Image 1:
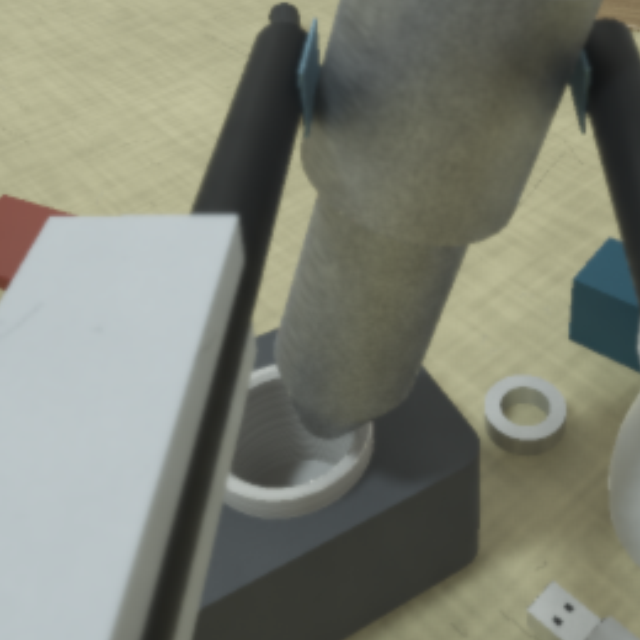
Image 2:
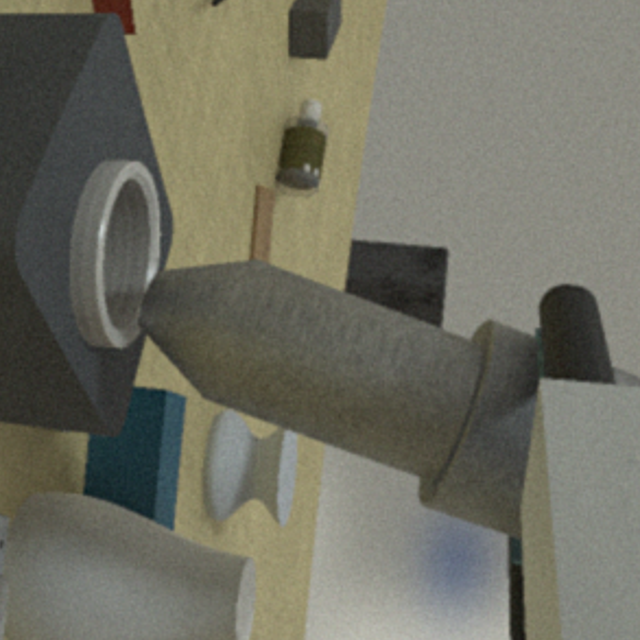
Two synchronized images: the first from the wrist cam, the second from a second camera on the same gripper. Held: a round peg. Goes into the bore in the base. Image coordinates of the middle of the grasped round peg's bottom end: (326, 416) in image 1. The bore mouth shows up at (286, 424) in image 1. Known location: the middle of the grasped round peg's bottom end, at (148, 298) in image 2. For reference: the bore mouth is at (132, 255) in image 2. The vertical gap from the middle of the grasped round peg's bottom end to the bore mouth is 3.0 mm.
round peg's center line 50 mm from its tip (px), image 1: (393, 217)
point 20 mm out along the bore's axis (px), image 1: (277, 348)
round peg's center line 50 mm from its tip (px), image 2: (404, 393)
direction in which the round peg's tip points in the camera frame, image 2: [-0.92, -0.35, -0.17]
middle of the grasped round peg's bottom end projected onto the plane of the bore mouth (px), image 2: (133, 296)
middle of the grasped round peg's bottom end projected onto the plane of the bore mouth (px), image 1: (327, 426)
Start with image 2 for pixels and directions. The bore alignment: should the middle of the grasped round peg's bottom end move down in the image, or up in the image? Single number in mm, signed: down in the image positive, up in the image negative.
-7
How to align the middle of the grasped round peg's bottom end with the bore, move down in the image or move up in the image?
up
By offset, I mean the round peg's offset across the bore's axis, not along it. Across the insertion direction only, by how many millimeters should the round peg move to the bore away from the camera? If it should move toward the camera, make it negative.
-3 mm
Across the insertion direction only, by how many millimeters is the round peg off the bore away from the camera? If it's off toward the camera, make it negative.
+3 mm
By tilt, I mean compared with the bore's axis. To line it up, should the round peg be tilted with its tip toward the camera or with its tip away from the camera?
Tilt it 7° with its tip away from the camera.
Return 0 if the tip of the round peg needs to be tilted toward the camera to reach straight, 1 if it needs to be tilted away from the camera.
1
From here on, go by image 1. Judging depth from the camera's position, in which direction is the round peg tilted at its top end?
Toward the camera's position
